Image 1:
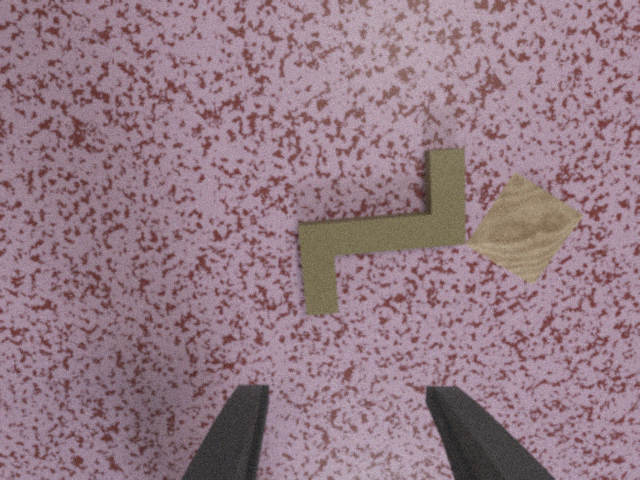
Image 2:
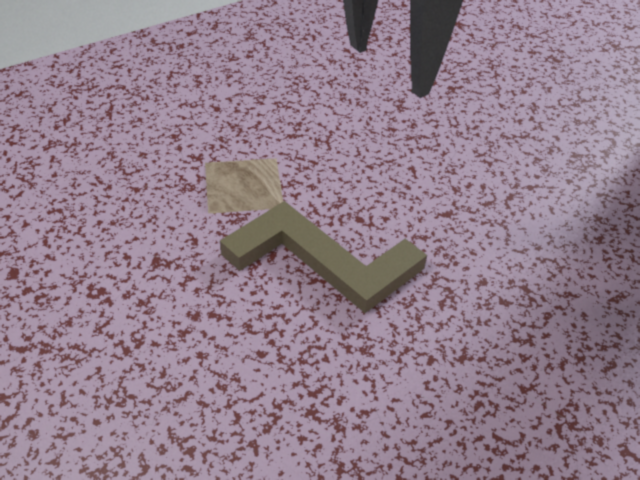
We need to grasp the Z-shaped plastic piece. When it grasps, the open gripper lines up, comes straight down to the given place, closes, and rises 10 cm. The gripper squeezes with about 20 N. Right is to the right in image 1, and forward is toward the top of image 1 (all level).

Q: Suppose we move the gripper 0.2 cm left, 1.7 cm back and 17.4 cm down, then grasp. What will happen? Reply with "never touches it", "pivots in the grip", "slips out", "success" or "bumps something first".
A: success

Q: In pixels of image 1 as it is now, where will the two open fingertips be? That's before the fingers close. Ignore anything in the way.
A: (293, 267) and (354, 268)

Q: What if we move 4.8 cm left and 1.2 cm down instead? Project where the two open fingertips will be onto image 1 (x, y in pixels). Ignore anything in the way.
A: (107, 369) and (249, 370)

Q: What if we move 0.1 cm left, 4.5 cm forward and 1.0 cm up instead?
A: (254, 231) and (442, 233)

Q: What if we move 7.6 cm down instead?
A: (286, 293) and (381, 294)

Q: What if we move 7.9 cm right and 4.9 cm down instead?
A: (492, 316) and (600, 317)

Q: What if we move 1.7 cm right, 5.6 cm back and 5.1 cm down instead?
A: (327, 444) and (428, 445)

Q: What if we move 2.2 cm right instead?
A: (355, 392) and (510, 393)
